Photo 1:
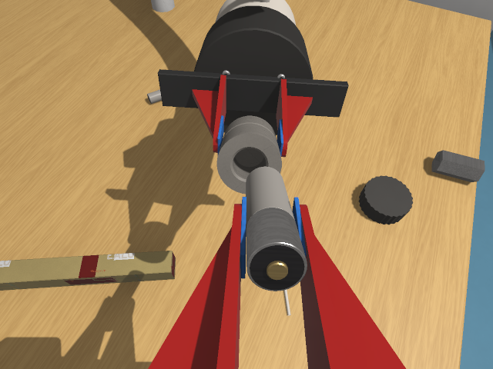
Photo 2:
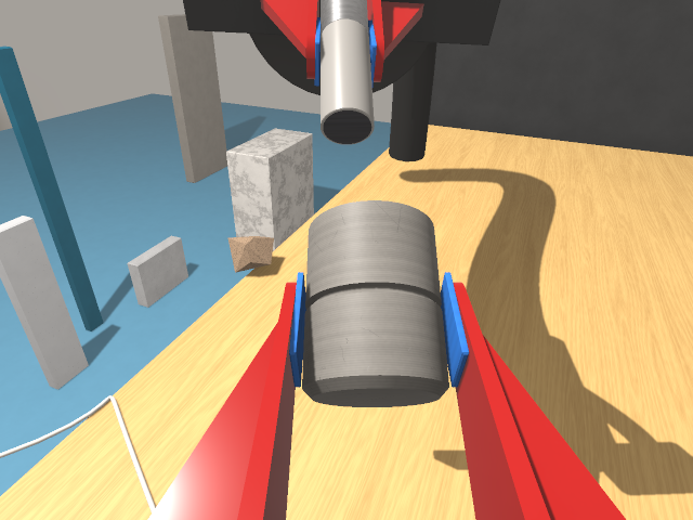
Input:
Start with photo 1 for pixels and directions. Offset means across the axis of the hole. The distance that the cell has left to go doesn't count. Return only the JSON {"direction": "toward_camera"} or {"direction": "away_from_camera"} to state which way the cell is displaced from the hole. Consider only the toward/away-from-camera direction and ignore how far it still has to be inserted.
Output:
{"direction": "toward_camera"}
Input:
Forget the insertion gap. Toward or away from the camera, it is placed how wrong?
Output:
Too much toward the camera
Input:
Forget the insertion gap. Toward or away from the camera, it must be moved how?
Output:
Away from the camera
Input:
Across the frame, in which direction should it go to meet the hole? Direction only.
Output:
left
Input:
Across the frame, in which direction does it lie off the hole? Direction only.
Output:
right
